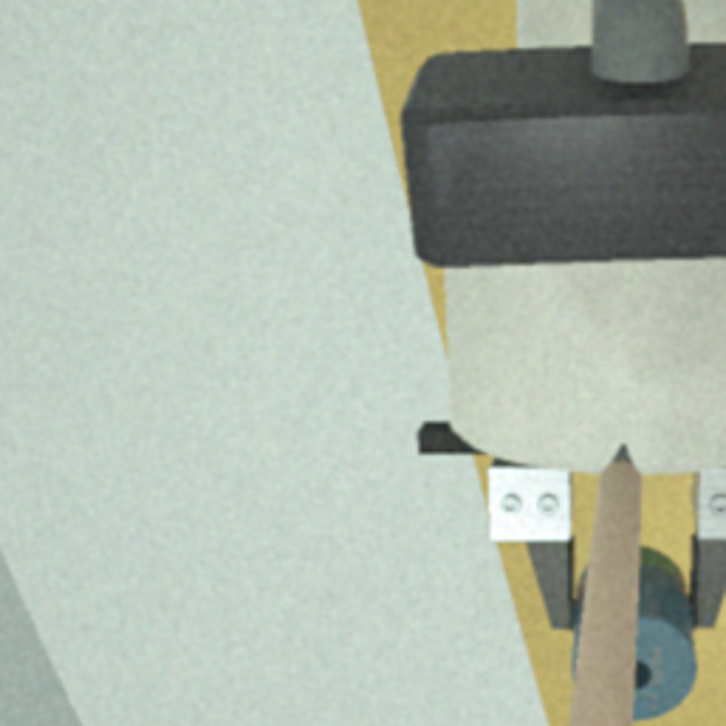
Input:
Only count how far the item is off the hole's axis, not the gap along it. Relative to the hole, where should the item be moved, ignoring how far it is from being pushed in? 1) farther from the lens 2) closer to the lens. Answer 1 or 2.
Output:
1
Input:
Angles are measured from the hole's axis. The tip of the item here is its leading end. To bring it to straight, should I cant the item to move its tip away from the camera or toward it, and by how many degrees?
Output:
Tip away from the camera, 2.2°
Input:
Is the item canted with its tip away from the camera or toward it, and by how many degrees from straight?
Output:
Tip toward the camera, 2.2°
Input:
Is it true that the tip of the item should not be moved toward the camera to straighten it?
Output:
Yes
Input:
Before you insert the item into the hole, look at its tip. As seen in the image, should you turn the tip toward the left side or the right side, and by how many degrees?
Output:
The left side, 2.4 degrees
